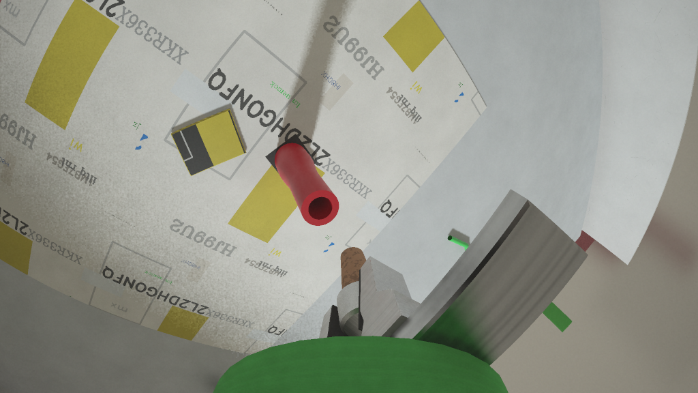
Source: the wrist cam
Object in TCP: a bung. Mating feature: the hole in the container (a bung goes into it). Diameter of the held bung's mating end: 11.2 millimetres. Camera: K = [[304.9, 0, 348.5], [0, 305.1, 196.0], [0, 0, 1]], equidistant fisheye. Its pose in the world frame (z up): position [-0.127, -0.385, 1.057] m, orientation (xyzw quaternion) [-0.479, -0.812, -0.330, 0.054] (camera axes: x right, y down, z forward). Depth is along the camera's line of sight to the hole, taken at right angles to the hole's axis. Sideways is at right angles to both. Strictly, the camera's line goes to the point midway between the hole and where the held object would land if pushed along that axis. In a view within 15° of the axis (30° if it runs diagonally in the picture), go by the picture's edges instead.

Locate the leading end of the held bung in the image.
(352, 256)
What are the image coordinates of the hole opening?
(320, 208)
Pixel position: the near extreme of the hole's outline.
(314, 199)
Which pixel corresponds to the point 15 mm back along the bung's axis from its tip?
(358, 283)
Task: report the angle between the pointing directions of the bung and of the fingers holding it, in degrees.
14.2 deg
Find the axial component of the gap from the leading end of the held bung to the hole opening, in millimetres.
39.4 mm
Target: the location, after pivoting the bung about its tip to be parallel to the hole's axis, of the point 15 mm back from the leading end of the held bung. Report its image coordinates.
(367, 280)
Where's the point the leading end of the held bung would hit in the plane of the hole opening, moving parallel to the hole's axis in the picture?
(323, 211)
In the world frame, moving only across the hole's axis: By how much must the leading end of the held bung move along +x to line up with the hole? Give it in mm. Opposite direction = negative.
-0.5
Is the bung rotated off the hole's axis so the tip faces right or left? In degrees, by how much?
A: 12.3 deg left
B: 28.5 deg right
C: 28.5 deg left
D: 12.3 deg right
D
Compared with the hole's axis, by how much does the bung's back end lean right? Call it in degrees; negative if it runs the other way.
-12.3
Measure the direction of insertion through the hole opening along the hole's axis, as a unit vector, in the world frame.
[0.06, 0.13, -0.99]
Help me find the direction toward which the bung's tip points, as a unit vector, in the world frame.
[-0.10, 0.28, -0.95]
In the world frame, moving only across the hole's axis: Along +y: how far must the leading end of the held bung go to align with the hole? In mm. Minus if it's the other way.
-2.2
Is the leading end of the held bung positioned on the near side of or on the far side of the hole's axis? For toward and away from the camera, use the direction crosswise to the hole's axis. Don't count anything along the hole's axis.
far side
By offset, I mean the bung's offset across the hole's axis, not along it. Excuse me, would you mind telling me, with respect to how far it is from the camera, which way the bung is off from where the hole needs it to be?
Too far from the camera
